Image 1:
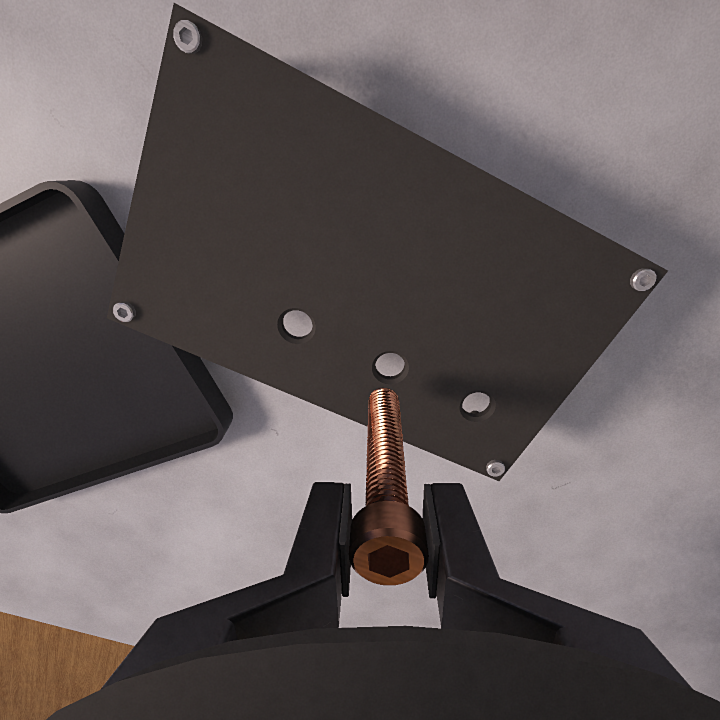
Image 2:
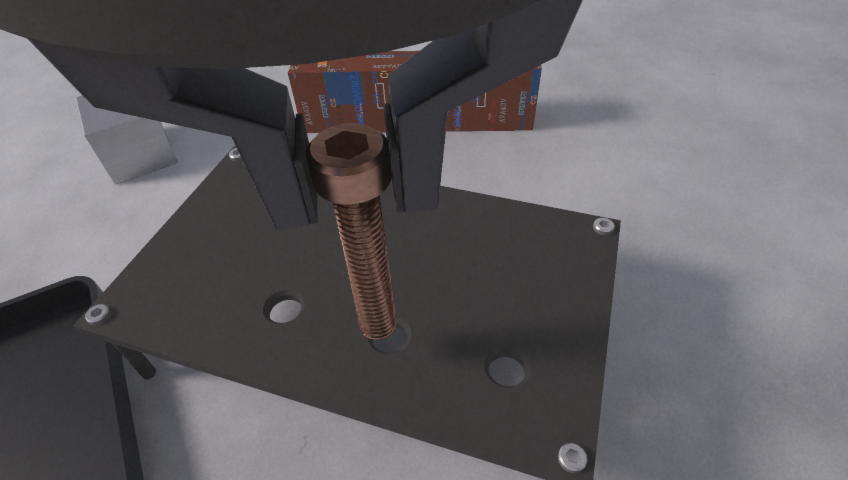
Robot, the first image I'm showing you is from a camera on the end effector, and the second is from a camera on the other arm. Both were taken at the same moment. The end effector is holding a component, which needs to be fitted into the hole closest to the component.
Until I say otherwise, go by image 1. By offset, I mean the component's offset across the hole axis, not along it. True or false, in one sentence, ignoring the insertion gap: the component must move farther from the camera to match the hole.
False, it must not move farther from the camera.
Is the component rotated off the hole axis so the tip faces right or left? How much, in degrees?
0 deg
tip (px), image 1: x=383, y=400
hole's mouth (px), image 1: x=390, y=368
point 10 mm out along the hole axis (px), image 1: x=391, y=381
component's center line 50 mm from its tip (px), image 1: x=387, y=519
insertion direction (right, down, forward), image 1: [0.04, -0.42, 0.91]
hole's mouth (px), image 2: x=389, y=334
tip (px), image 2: x=378, y=325
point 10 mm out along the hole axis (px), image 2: x=386, y=315
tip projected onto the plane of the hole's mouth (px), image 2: x=382, y=350
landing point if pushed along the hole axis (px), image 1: x=383, y=380
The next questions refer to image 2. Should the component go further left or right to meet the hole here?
right
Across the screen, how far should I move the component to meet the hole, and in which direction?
2.7 mm to the right
